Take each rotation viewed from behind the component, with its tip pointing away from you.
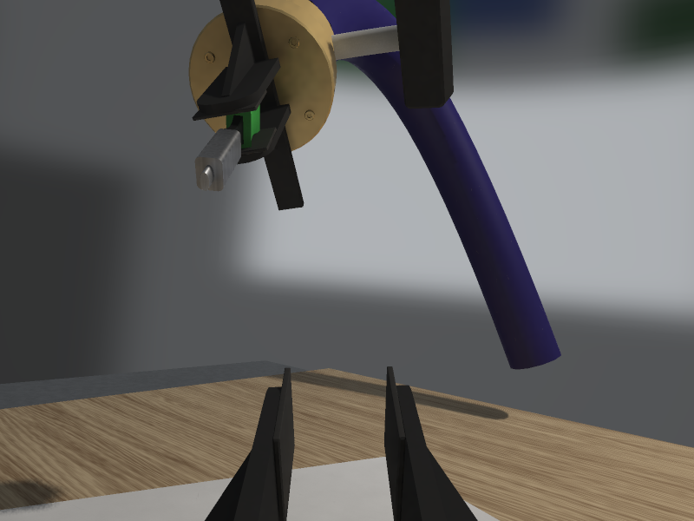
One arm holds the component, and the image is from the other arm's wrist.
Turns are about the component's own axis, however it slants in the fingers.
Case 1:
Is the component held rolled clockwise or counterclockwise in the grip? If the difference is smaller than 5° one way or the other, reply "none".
Counterclockwise

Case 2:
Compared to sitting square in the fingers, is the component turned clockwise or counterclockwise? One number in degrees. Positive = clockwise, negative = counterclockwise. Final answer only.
-15

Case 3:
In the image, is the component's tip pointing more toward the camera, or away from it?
Toward
